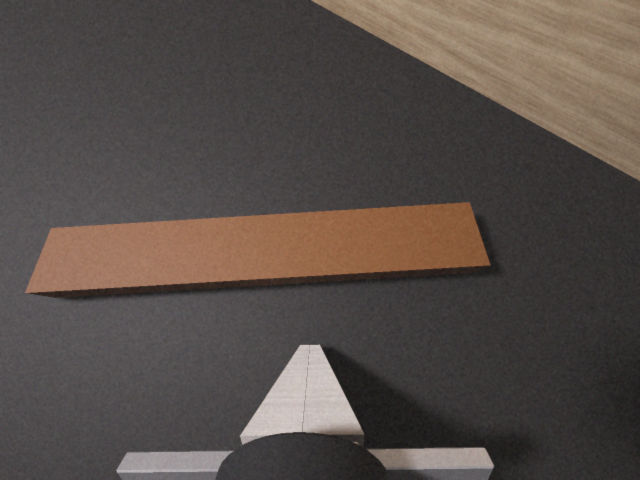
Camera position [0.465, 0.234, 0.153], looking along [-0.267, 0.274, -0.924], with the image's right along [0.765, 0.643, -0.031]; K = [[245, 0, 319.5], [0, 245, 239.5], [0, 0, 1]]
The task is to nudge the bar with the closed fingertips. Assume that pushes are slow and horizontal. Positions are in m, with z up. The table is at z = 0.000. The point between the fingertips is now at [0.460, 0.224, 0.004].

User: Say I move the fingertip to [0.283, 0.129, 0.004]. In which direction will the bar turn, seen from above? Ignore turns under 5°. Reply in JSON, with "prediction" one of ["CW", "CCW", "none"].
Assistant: {"prediction": "none"}
